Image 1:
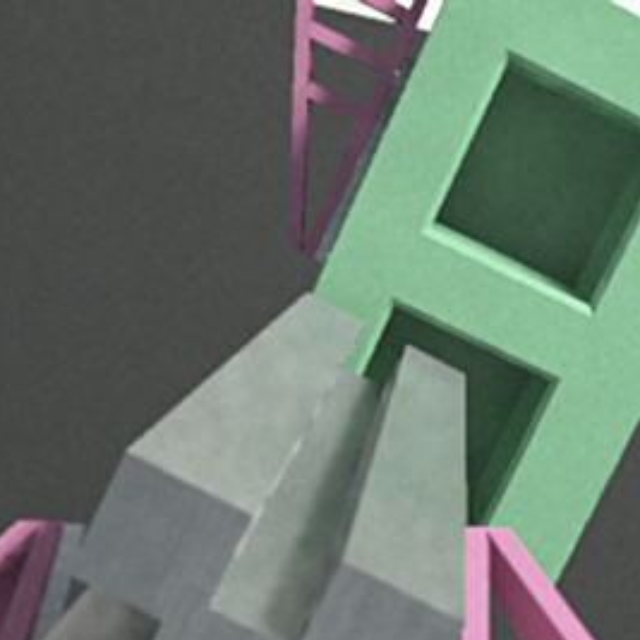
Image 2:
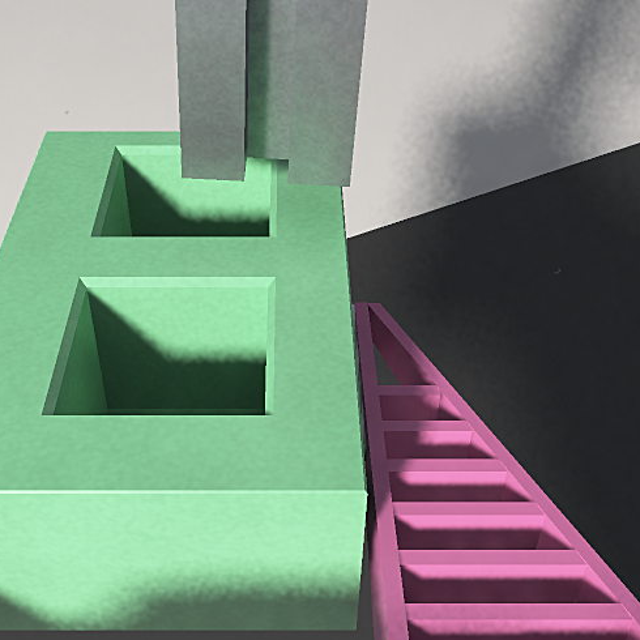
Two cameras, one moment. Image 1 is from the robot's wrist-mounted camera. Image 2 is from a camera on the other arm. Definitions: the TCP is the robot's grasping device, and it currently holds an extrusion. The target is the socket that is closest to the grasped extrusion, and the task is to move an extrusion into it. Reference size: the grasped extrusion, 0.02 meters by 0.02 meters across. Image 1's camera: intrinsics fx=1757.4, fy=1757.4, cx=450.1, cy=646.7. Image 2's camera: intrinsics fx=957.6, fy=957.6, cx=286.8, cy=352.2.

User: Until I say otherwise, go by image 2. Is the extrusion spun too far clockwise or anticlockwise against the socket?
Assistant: clockwise

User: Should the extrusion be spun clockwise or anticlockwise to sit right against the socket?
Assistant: anticlockwise

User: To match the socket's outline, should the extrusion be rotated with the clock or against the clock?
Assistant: against

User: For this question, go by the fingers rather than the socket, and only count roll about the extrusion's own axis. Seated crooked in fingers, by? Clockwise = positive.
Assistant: +27°

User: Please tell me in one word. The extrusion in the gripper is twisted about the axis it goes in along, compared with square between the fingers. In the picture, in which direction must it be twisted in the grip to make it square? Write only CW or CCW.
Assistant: CCW

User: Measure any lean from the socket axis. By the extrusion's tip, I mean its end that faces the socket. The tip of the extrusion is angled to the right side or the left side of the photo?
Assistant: It is angled to the left side.

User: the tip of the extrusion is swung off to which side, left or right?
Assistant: left

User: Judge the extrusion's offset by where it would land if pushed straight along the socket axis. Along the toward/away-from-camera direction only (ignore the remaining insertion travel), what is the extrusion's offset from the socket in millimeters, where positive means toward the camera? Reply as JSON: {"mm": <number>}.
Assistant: {"mm": -2}

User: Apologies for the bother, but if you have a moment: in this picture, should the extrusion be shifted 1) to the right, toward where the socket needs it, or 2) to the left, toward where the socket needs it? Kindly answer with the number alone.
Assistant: 2

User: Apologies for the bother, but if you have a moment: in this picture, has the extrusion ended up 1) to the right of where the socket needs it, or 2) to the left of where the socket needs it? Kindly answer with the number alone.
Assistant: 1

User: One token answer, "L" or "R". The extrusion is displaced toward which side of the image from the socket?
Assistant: R
